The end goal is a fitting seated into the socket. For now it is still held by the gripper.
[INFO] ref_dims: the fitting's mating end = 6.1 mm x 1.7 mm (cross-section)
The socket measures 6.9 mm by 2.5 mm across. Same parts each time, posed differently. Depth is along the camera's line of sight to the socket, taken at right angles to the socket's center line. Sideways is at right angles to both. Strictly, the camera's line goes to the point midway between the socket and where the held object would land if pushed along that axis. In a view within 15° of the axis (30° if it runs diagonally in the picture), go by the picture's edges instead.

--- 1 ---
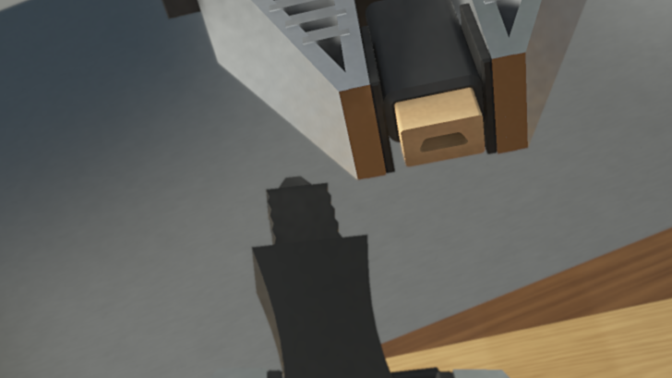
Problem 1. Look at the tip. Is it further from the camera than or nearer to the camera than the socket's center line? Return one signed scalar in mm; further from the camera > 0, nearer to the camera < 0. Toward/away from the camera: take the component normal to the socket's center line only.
2.0
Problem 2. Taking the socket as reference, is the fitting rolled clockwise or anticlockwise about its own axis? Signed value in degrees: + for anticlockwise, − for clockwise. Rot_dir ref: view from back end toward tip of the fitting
-10
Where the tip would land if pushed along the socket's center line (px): (293, 177)

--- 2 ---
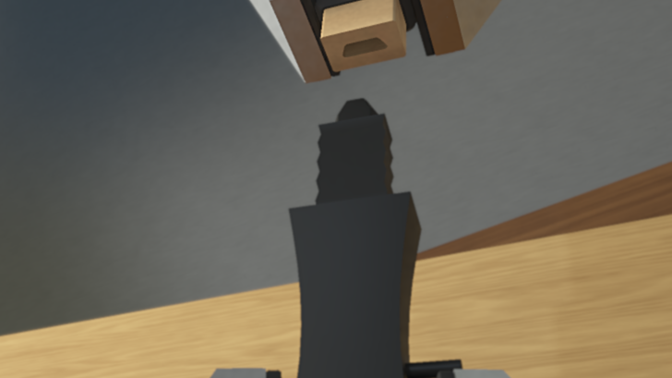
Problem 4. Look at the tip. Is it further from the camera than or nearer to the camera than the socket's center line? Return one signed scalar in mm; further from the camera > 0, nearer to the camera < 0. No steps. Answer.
-2.0
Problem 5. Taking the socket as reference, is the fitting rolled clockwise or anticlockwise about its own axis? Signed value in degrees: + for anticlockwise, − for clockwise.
-3
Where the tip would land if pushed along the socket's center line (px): (359, 36)

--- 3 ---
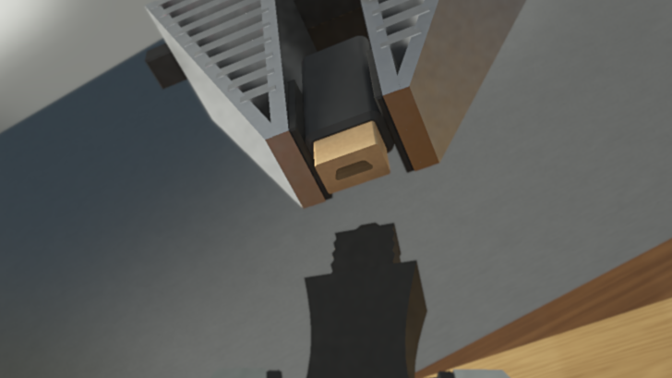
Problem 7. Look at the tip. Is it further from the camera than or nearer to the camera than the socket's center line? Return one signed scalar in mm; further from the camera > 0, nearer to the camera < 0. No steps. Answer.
-1.7
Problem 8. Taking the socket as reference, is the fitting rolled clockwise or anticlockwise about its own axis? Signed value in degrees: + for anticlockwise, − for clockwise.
-9
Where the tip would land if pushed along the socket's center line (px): (359, 160)

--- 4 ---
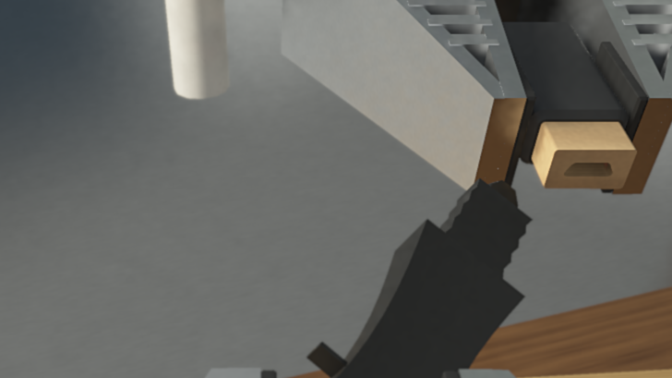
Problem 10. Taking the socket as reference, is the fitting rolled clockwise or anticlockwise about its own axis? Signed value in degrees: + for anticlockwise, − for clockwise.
-25
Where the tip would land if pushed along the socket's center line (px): (502, 174)

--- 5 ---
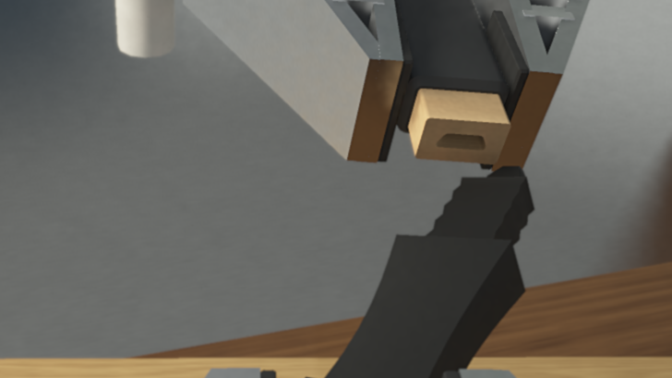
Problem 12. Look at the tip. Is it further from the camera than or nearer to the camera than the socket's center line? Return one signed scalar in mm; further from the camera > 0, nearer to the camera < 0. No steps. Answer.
6.7
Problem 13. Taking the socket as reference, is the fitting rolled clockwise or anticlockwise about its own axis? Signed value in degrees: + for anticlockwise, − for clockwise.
30
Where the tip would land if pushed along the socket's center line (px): (510, 164)

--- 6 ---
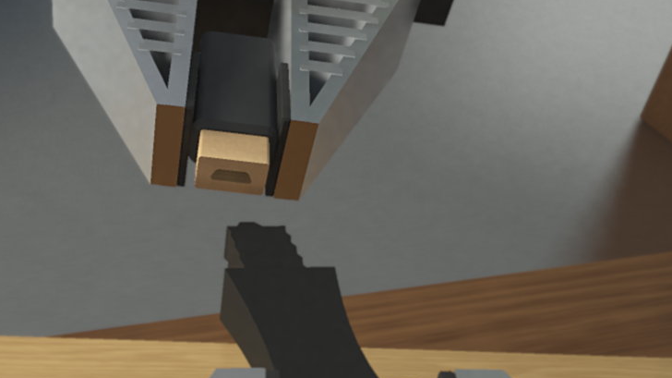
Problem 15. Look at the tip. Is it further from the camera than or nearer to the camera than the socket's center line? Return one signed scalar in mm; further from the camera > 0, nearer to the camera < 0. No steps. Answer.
0.4
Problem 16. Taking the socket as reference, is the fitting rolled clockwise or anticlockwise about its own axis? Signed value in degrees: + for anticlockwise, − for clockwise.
1
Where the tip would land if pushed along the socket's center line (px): (247, 178)

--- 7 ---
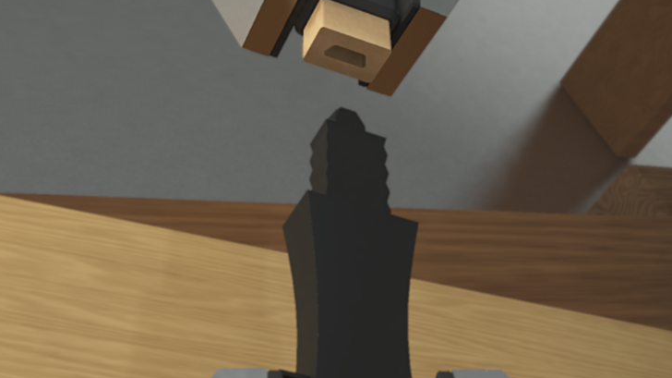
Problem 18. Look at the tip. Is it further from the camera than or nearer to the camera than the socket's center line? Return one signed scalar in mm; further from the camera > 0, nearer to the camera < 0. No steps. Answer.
0.3
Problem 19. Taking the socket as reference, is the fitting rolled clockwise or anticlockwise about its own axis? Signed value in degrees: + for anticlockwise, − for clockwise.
0
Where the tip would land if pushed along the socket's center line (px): (345, 57)

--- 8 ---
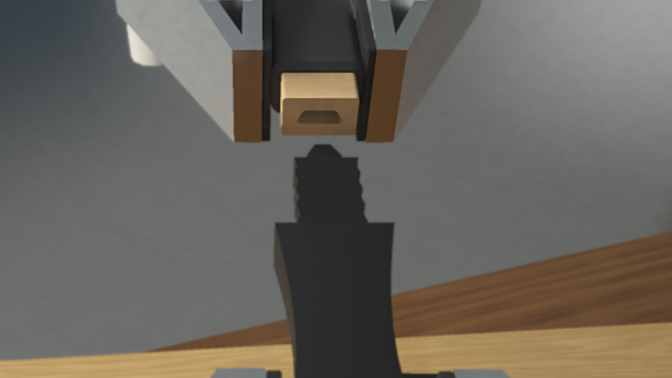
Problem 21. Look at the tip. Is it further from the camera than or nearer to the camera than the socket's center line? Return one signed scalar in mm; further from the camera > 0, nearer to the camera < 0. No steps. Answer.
0.0
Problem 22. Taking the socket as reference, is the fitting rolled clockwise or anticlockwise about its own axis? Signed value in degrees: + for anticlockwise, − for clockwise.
0
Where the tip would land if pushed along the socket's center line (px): (319, 117)
